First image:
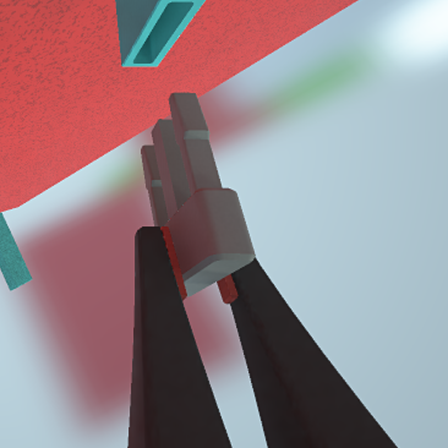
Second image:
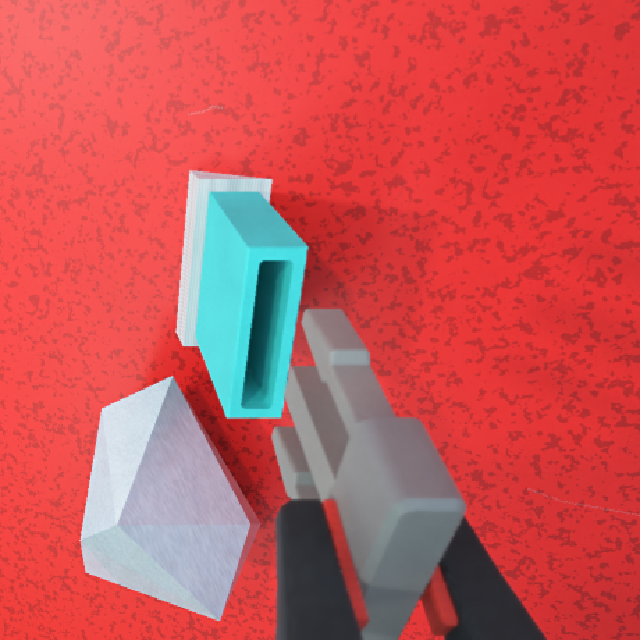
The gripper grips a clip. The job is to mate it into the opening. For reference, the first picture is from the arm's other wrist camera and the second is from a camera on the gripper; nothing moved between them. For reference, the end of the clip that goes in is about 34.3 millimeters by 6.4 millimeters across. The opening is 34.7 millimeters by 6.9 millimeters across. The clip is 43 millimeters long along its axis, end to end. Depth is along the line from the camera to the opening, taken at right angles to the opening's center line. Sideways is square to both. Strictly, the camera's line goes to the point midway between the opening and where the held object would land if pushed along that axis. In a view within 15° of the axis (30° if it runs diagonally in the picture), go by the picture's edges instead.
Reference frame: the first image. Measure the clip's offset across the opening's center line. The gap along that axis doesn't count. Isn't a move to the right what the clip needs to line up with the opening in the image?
Yes
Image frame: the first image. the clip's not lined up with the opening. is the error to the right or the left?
to the left
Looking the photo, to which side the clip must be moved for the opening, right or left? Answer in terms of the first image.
Right
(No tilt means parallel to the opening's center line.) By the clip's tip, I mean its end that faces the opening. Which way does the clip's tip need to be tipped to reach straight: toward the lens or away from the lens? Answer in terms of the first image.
Toward the lens, by 12°.
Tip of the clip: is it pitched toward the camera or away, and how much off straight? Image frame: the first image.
Away, 12°
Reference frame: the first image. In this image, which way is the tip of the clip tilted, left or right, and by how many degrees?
Left, 5 degrees
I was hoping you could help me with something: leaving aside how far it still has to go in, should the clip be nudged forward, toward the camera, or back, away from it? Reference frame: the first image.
forward
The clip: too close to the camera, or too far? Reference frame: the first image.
Too far
